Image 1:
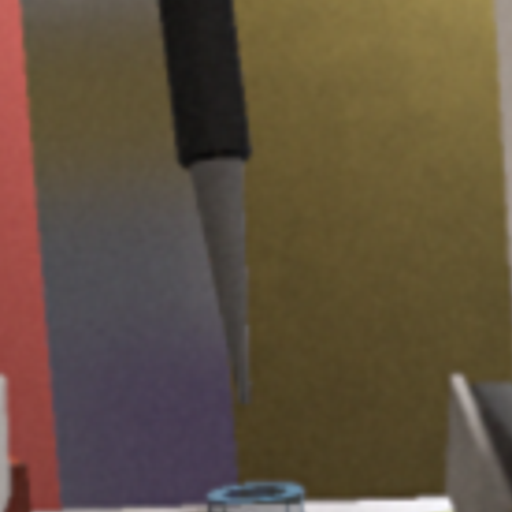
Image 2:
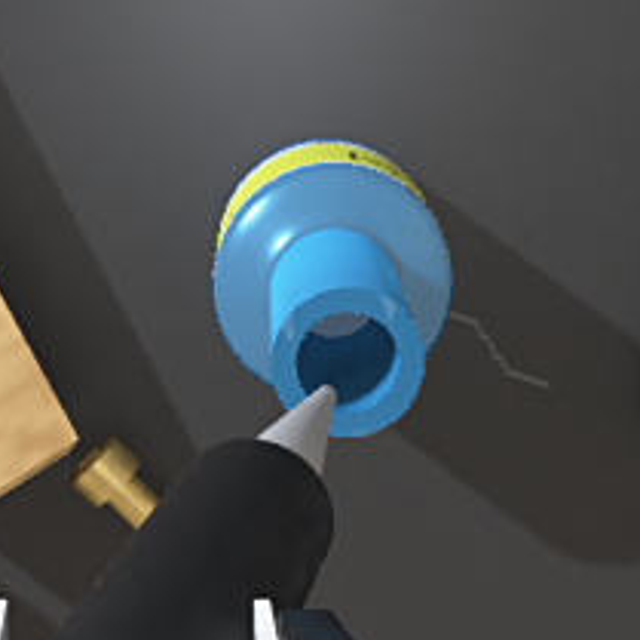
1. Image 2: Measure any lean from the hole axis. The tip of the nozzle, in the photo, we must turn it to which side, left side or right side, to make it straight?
left

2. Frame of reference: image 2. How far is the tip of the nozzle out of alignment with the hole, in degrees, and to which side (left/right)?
10 degrees, right

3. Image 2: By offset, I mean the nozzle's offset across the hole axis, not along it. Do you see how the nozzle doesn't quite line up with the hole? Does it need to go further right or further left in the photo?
It needs to go further right.

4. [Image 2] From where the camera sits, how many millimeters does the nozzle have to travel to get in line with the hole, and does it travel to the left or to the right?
2.5 mm, to the right
